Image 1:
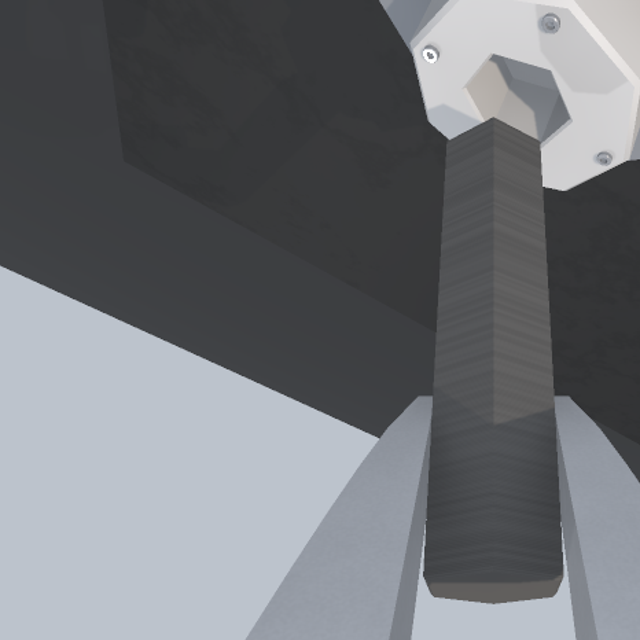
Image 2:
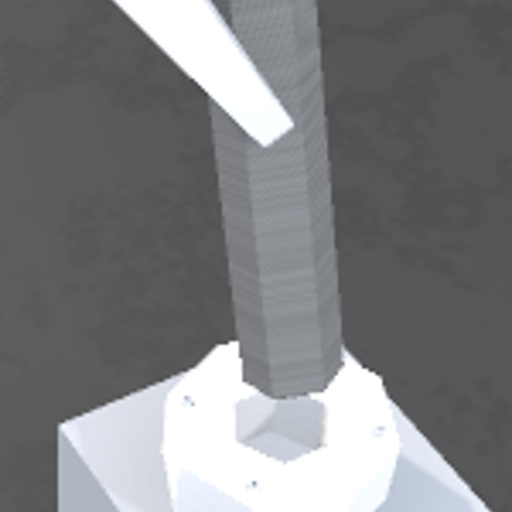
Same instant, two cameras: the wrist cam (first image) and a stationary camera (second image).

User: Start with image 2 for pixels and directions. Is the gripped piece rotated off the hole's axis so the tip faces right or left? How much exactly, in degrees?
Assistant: 13° right
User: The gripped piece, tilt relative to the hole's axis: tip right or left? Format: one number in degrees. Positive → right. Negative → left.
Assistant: 13
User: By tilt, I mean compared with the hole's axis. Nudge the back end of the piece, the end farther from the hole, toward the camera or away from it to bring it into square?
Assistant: Toward the camera
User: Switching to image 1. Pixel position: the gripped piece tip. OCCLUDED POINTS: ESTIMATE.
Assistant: (493, 161)
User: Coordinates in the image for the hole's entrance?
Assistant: (516, 105)
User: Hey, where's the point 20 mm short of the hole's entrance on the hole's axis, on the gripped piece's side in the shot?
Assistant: (497, 150)
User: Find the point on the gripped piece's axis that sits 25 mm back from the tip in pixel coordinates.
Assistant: (493, 217)
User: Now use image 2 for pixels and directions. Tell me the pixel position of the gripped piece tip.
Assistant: (293, 376)
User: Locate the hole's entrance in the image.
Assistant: (282, 421)
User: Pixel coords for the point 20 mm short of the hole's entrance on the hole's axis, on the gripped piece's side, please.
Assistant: (288, 382)
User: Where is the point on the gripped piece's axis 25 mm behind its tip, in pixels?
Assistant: (286, 310)
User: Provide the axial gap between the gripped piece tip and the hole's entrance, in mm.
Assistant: 23.7
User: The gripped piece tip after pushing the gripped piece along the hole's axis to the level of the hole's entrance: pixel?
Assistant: (285, 421)
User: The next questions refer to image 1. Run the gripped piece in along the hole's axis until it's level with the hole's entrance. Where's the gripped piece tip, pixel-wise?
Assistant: (516, 107)
